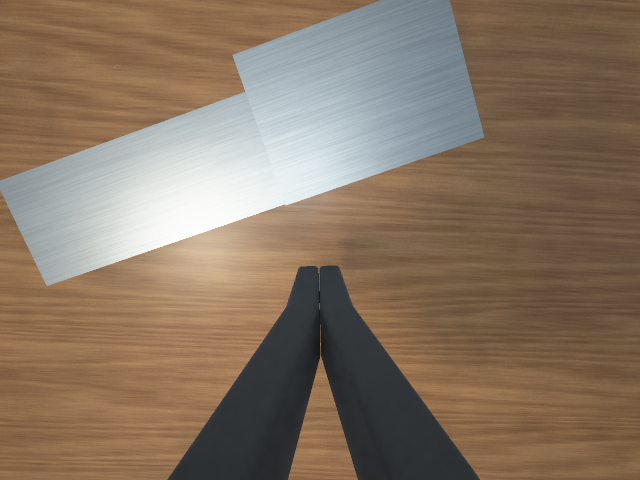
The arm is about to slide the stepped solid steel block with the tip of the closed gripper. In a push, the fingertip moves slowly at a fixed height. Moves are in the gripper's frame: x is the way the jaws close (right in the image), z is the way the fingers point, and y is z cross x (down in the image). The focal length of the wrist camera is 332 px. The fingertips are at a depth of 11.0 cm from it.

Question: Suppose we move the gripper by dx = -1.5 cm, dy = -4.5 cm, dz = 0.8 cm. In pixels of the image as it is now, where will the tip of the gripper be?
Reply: [268, 149]

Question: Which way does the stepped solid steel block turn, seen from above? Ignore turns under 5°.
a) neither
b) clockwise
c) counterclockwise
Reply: a
